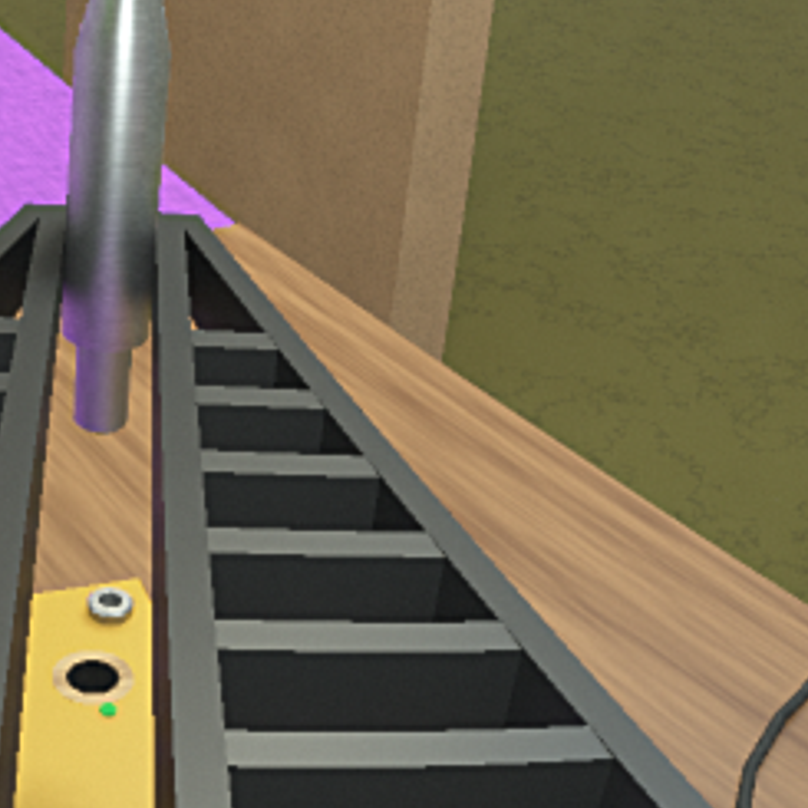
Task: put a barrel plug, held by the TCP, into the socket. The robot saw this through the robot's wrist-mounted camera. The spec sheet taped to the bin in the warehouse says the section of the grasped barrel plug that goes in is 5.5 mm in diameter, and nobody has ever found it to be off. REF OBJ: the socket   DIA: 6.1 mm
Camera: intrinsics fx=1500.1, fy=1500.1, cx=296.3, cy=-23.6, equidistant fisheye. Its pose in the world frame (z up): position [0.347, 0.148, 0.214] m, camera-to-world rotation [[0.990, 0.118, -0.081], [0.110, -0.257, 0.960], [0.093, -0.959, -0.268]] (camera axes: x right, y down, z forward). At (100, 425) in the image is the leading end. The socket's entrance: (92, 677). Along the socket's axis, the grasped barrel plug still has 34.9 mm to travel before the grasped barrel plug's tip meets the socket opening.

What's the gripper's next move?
It's lined up and straight, so guide it straight in.
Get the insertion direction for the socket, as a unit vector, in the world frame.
[0.00, 0.00, -1.00]
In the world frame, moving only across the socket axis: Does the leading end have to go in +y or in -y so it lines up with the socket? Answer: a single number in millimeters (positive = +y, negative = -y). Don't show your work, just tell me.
0.0
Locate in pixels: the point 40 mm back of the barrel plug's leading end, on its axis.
(123, 48)
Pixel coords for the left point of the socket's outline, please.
(66, 676)
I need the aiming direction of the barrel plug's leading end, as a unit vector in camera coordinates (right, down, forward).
[-0.10, 0.96, 0.25]
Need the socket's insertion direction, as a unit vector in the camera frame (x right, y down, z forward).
[-0.09, 0.96, 0.27]
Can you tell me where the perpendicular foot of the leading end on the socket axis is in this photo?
(101, 425)
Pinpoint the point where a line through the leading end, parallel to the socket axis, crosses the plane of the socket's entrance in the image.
(91, 676)
